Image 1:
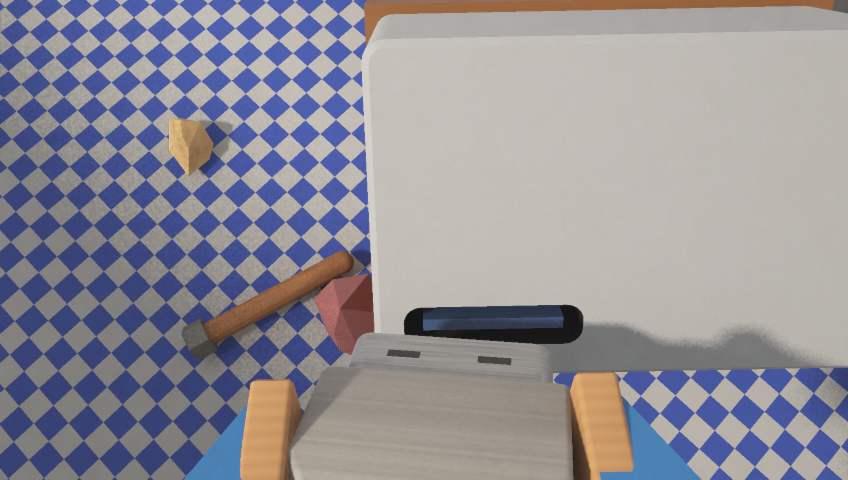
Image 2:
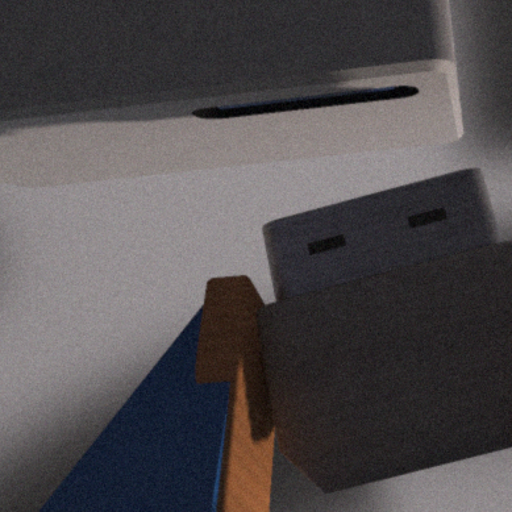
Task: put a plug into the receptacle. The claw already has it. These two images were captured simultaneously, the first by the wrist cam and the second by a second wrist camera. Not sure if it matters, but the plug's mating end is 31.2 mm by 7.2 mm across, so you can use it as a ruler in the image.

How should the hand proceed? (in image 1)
Swing the plug's tail end 10° right and 5° to the near side, pivoting on its leading end. Move the plug 7.4 mm right and 3.4 mm to the far side. Then guide it straight in.
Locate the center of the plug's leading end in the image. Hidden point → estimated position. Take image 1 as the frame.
[452, 355]
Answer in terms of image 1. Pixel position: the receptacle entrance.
[493, 325]
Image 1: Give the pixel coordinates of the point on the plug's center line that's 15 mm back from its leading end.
[440, 420]
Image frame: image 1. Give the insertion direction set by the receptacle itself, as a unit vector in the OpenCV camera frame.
[-0.01, -0.38, 0.93]
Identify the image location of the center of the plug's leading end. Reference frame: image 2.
[371, 199]
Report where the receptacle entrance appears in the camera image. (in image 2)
[305, 103]
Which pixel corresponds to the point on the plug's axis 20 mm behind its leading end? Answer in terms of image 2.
[407, 345]
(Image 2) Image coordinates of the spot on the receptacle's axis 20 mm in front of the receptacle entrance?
[315, 247]
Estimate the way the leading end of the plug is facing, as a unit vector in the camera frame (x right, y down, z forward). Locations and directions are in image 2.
[-0.24, -0.92, 0.31]
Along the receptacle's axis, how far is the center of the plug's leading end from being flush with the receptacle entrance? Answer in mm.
14.0 mm
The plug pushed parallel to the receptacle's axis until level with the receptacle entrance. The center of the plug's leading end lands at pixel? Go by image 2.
[363, 100]
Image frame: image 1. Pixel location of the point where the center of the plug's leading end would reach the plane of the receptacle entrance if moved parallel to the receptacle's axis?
[449, 314]
